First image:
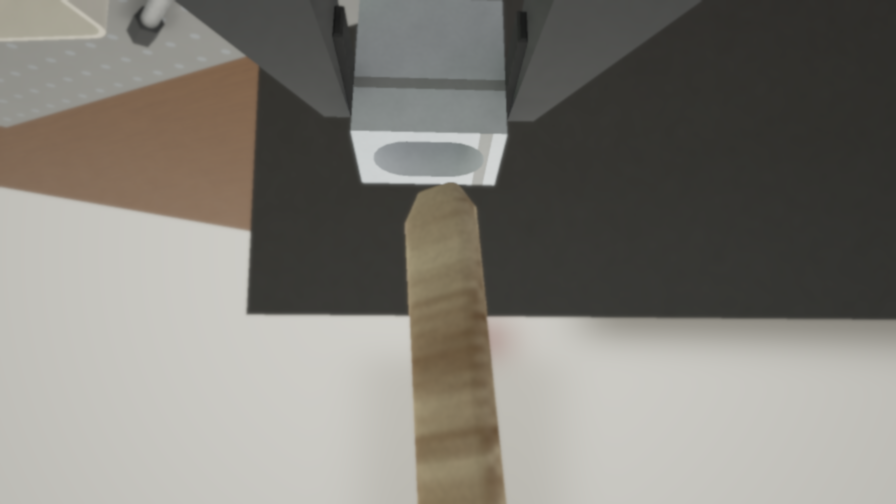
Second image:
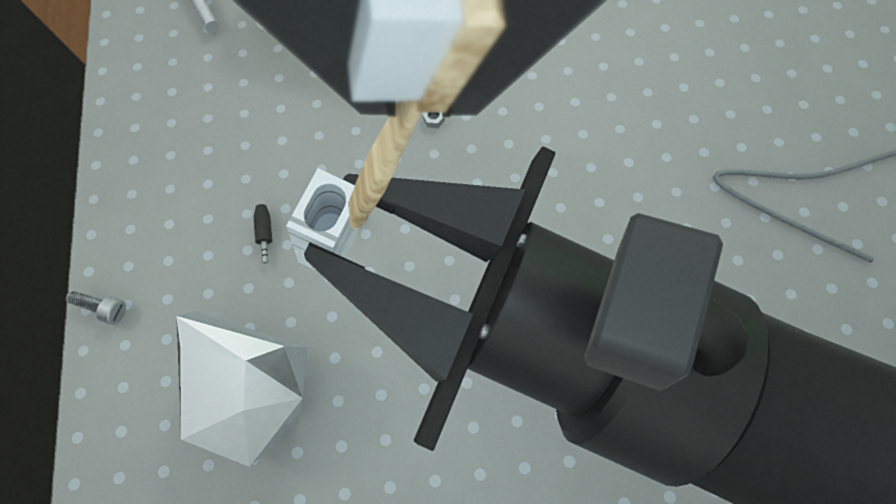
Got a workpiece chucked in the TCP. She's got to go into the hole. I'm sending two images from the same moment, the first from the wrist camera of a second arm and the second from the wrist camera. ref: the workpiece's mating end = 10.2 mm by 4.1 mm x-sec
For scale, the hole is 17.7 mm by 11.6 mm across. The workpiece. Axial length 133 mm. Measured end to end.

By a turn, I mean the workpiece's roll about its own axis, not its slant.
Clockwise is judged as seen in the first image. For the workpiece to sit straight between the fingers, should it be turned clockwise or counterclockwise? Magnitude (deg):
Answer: clockwise, 6°
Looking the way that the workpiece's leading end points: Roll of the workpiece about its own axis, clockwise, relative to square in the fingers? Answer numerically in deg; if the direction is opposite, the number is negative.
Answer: -6
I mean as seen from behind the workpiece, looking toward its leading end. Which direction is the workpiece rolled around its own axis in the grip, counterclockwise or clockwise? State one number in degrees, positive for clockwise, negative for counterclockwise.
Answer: -6
